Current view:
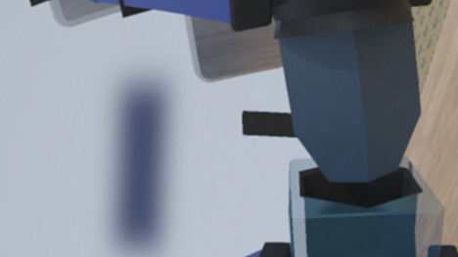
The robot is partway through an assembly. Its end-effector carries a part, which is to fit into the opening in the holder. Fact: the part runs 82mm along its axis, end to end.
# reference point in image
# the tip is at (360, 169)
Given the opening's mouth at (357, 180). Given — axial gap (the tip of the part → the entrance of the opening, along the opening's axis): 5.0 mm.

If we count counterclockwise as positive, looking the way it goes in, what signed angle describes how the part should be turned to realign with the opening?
-2.3°

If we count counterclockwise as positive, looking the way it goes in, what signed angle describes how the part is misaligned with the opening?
2.3°

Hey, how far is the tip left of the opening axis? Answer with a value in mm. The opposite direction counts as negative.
-0.4

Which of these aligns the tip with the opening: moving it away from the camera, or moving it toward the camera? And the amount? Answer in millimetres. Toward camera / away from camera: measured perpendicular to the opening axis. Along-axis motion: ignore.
Away, 6.8 mm

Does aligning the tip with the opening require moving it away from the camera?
Yes

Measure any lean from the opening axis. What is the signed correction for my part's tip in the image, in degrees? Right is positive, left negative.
-8.2°

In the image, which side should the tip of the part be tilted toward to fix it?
Left

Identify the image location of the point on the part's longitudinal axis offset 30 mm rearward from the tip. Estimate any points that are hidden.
(339, 17)

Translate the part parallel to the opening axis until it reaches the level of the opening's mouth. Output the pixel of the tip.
(359, 192)

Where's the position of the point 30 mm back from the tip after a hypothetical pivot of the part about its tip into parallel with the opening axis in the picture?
(363, 16)
